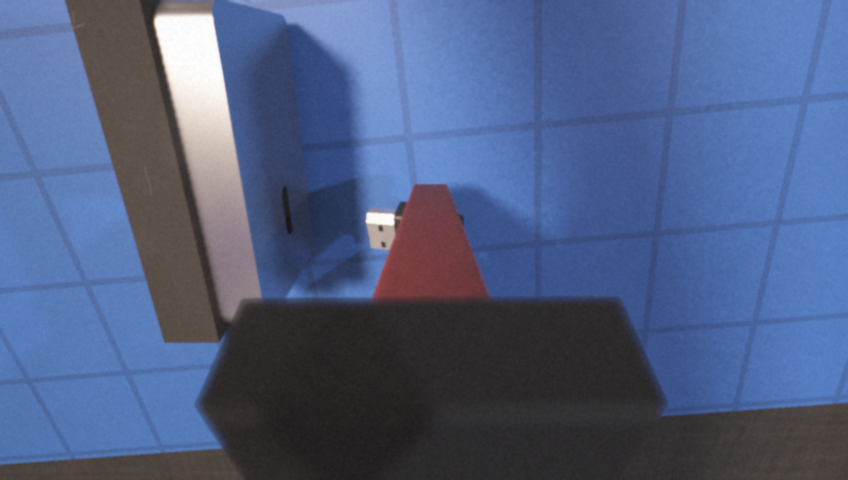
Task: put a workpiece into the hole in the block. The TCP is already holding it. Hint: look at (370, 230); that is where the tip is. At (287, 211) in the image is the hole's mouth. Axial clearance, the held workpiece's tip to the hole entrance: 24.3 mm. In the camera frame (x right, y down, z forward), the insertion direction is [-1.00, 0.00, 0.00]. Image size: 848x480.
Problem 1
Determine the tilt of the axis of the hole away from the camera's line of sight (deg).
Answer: 72
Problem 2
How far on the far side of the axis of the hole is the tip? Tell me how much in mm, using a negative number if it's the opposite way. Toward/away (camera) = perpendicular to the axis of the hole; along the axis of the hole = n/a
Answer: 2.1
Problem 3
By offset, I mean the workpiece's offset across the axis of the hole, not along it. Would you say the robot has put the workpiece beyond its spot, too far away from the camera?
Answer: Yes
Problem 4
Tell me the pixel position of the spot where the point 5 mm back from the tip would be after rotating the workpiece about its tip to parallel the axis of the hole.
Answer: (387, 230)
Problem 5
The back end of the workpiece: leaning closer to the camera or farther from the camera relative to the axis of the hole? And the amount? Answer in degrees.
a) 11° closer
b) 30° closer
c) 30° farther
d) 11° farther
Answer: a
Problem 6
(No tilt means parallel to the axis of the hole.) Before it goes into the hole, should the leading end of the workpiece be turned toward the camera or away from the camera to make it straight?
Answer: toward
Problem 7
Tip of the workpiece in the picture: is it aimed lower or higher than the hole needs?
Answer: higher
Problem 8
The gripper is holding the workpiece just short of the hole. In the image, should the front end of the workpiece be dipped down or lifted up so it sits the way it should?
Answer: down
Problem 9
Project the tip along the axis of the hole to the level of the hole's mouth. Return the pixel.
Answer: (289, 231)
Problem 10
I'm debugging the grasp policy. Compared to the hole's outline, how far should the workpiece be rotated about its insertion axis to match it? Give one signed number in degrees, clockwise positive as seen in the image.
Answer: 17°
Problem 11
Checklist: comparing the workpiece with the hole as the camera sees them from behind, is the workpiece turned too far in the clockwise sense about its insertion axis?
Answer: No
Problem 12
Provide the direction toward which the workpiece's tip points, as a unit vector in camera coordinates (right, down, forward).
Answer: [-0.98, -0.08, 0.19]
